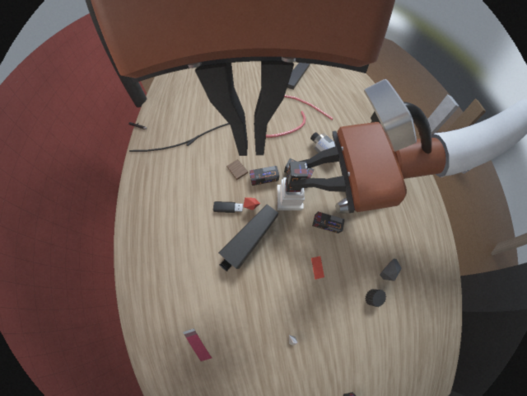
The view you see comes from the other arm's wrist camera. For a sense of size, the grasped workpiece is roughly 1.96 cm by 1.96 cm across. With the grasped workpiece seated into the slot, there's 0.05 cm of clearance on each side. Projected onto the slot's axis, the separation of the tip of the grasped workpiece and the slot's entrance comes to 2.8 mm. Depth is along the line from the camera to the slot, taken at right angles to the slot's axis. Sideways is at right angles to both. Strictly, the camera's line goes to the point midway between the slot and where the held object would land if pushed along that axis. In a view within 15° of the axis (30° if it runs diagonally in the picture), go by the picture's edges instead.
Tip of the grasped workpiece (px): (292, 185)
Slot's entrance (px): (294, 186)
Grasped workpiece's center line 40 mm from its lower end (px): (298, 170)
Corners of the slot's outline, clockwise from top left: (286, 180), (300, 180), (301, 193), (287, 193)
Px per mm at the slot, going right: 0.7
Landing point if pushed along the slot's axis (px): (292, 186)
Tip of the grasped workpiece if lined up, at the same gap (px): (294, 185)

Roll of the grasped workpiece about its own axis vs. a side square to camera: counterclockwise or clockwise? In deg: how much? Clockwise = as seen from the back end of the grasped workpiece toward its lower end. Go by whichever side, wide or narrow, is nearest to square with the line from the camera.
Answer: Counterclockwise, 22°

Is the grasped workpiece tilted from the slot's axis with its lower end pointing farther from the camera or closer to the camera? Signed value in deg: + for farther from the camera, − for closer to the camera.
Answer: -1
